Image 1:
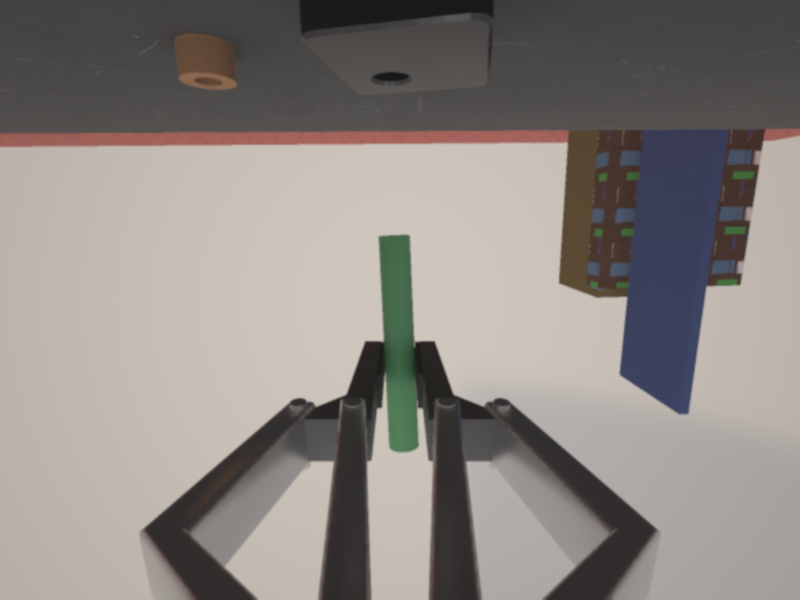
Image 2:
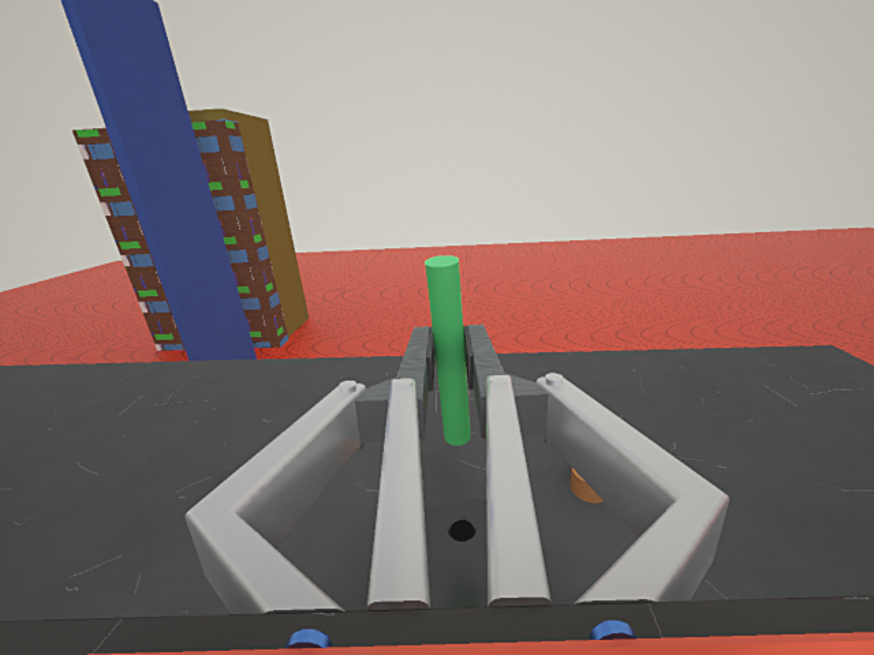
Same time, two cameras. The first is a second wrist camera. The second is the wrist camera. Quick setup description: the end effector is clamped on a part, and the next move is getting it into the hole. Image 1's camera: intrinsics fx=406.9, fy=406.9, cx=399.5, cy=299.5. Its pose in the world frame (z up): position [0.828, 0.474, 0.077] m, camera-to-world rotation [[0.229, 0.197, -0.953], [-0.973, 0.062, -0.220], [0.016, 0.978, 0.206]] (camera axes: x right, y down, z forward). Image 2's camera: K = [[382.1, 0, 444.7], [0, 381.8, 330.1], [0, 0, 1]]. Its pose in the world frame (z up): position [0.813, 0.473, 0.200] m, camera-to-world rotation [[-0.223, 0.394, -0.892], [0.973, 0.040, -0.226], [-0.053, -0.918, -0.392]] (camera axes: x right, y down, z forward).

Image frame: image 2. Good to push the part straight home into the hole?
Not yet. Swing the part's back end 6 degrees to the far side, pivoting on its leading end. Move the part 5.3 mm to the near side. Then guide it straight in.
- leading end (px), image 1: [394, 235]
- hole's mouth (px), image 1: [391, 79]
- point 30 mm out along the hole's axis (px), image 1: [393, 169]
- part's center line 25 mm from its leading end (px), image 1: [397, 300]
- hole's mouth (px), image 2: [461, 528]
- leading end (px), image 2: [457, 435]
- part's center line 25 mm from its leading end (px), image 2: [453, 393]
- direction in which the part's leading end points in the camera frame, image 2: [0.08, 0.87, 0.48]
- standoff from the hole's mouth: 53.8 mm
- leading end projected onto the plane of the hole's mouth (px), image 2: [461, 519]
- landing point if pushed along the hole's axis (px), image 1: [391, 84]

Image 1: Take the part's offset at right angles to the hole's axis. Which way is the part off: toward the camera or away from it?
Away from the camera, 5.3 mm.

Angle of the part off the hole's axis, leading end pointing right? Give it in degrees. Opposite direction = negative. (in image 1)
-2

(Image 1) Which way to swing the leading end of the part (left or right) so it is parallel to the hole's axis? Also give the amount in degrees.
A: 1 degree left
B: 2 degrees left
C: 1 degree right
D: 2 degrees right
D
